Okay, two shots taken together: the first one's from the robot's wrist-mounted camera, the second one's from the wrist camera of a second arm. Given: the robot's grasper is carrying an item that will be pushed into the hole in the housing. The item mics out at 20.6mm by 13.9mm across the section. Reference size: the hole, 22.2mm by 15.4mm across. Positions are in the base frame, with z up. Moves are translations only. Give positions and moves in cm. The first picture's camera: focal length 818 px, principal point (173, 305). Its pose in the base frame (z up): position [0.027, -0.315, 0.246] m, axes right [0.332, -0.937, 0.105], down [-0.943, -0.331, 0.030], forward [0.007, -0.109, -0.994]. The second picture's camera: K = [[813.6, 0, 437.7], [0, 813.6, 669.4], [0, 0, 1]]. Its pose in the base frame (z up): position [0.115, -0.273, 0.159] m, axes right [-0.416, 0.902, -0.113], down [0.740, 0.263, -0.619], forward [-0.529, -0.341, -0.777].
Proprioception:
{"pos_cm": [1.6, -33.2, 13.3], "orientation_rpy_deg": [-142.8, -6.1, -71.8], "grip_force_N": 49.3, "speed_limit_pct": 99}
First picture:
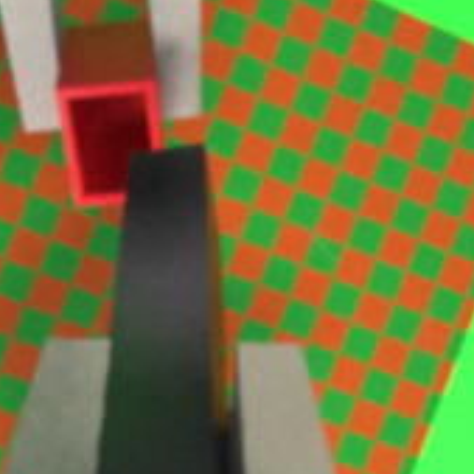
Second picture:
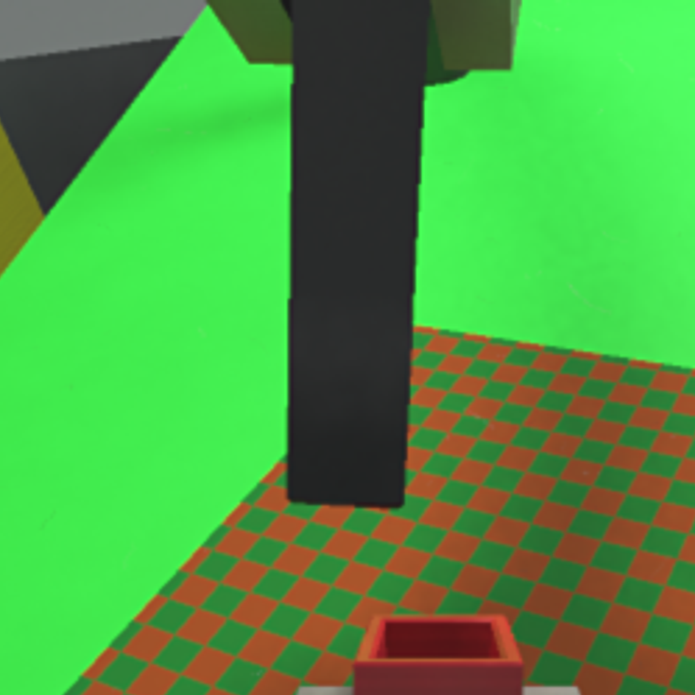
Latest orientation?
[-142.8, -6.1, -71.8]

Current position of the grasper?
[1.6, -33.2, 13.3]
